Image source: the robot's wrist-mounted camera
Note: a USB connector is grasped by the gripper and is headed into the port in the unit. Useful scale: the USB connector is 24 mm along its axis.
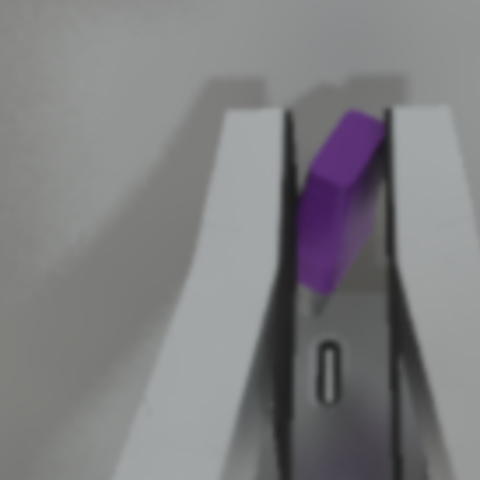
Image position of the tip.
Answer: [322, 290]

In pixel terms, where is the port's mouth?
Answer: [328, 372]

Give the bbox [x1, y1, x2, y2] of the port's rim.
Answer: [316, 339, 341, 405]

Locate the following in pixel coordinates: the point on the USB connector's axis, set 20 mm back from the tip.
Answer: [344, 173]

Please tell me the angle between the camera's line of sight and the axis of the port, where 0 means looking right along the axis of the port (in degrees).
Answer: 32.4°

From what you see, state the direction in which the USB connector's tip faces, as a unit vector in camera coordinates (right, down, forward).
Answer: [-0.11, 0.71, 0.70]

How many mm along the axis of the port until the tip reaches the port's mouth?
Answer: 11 mm

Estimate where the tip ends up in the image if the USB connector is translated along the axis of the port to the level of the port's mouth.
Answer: [326, 348]

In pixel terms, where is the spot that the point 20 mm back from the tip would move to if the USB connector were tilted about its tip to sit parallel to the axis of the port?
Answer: [314, 171]

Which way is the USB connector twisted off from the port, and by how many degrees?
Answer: Clockwise, 26.2°

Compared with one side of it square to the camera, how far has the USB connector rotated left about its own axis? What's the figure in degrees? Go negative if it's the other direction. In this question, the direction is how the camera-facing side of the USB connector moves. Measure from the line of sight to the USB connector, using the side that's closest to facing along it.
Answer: +18.2

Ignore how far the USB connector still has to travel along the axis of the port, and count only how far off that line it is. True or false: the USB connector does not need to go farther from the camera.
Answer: True

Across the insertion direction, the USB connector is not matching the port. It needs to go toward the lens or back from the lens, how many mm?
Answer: Toward the lens, 3 mm.

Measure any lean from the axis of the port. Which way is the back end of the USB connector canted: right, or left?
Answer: It's canted right.

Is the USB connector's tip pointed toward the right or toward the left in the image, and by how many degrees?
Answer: Toward the left, 8.4°

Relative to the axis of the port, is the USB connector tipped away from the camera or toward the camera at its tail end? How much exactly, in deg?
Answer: toward, 0.8°

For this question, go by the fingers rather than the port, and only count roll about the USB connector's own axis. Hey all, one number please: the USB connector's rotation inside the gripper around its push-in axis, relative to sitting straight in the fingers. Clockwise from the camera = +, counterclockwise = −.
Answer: 26.3°

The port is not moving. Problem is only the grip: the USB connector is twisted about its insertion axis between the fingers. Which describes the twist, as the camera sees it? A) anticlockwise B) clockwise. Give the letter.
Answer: B
